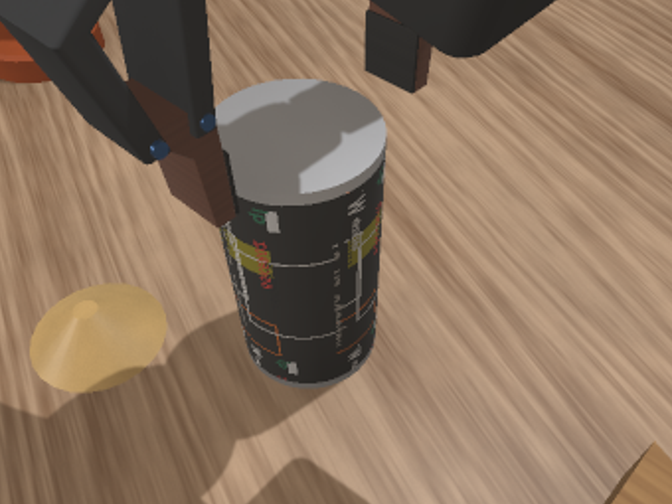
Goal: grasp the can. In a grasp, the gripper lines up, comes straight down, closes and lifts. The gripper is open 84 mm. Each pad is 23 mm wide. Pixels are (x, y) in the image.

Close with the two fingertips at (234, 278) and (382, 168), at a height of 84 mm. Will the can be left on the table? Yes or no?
No
